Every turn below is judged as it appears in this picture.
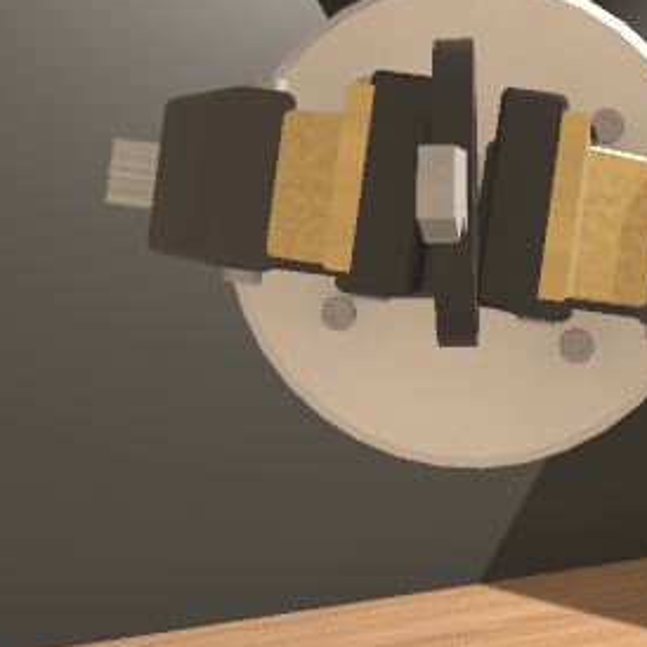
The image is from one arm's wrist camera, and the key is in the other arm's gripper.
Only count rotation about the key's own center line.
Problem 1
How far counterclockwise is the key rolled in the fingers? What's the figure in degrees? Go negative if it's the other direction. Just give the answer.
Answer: +9
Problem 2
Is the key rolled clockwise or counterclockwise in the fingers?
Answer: Counterclockwise
